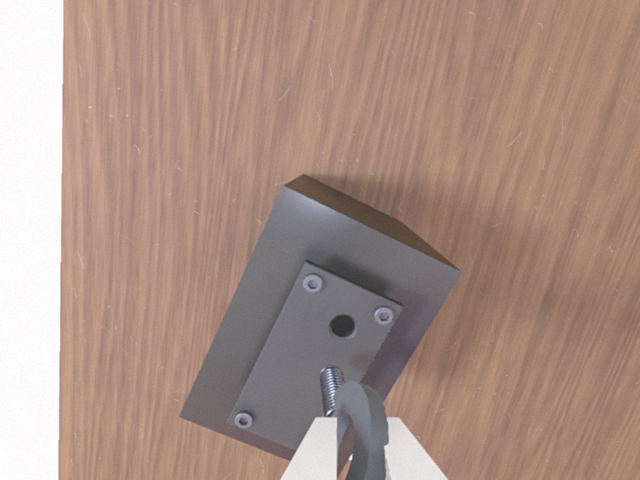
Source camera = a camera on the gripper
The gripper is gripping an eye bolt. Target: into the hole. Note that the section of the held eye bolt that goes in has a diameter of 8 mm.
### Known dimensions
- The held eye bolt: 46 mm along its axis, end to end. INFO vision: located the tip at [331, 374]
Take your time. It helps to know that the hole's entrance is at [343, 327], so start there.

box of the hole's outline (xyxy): [331, 316, 355, 338]
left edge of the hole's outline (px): [331, 328]
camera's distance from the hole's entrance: 12.6 cm
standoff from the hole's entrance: 11.5 mm
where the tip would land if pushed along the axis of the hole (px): [330, 355]
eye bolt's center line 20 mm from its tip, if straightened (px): [331, 419]

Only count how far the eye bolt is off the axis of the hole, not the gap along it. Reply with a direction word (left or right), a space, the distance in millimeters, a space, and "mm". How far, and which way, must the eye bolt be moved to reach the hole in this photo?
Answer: right 5.1 mm

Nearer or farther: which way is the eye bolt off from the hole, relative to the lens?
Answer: Farther

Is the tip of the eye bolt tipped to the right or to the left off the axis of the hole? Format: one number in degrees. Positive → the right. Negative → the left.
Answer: -6

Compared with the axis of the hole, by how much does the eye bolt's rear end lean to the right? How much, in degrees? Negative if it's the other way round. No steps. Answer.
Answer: 6

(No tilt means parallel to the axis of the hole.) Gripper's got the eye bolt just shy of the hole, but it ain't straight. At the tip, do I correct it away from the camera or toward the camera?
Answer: Away

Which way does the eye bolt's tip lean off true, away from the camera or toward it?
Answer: Toward
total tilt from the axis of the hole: 6 degrees
